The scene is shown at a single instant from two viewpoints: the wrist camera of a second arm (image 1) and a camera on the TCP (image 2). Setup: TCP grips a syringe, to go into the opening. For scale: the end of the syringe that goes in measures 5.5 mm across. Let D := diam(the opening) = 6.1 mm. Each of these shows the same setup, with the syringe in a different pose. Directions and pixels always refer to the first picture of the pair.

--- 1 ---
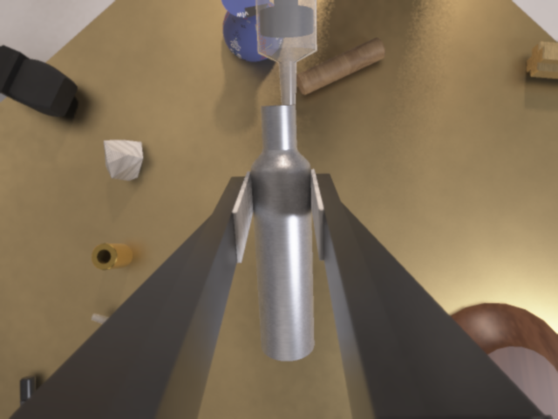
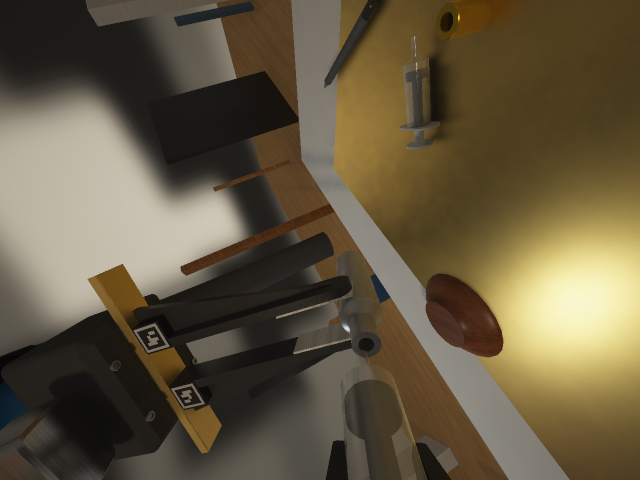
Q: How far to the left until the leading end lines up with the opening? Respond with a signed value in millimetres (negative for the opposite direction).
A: 3

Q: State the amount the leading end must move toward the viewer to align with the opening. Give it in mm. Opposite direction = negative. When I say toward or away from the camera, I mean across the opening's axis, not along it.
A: -3

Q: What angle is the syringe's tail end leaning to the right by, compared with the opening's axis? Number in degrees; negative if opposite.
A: 1
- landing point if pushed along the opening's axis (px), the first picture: [288, 105]
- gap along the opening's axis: 0 mm

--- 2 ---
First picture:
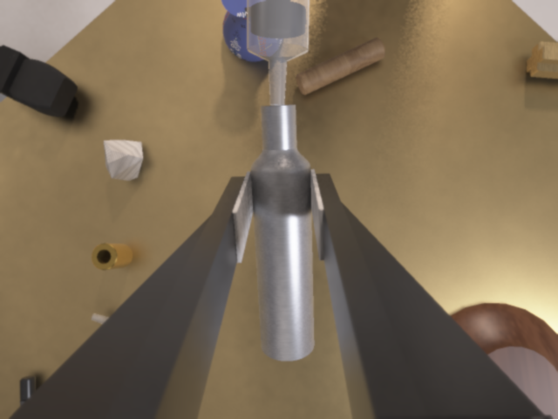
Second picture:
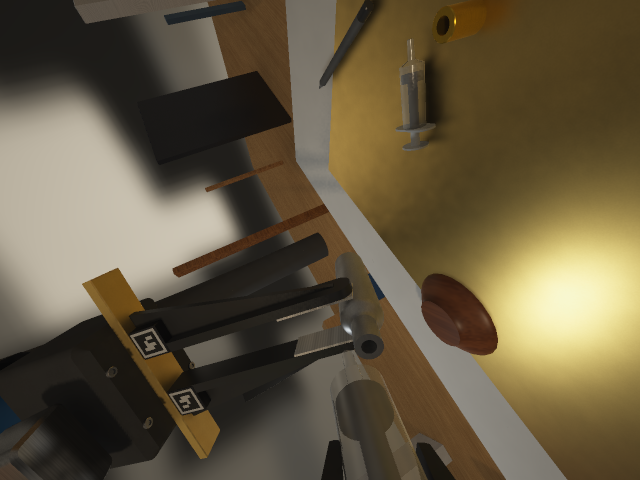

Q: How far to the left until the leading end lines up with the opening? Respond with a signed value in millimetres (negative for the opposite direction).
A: 0

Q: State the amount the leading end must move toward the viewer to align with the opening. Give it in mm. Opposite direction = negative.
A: -9

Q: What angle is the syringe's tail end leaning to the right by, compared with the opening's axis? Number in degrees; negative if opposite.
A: 3
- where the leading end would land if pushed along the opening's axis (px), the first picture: [277, 106]
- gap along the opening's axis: 0 mm
